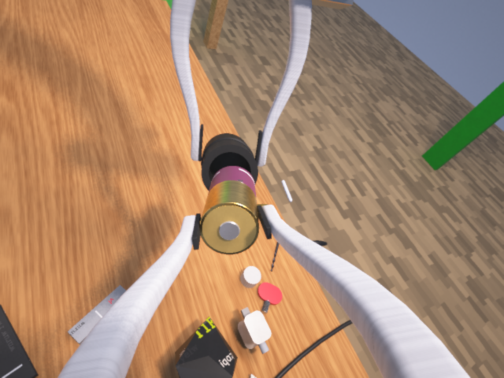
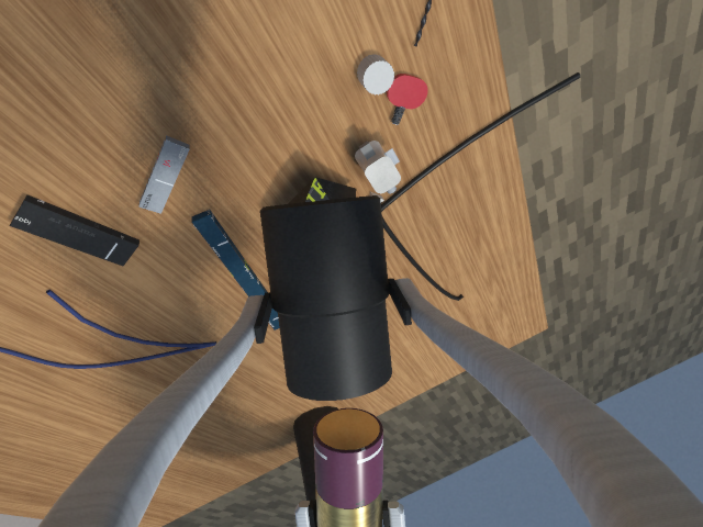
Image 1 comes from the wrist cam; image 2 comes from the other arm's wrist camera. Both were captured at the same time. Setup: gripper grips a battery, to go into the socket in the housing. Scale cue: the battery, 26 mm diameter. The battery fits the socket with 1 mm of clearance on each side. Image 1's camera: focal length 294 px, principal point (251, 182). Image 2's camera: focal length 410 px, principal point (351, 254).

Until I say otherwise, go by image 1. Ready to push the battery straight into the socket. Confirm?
No. Tilt the battery's rear end 5.2° right and 6.2° toward the top of the picture, pivoting on its leading end. Shift the battery 3.2 mm toward the top of the picture. Then slide it straight in.
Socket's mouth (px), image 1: (230, 173)
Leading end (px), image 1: (233, 186)
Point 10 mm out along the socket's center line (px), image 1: (230, 176)
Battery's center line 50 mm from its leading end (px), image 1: (229, 229)
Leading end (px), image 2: (348, 428)
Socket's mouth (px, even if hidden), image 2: (339, 375)
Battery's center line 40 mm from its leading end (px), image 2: (349, 516)
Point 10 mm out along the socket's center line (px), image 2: (342, 401)
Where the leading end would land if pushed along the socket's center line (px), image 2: (342, 371)
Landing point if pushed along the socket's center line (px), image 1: (231, 177)
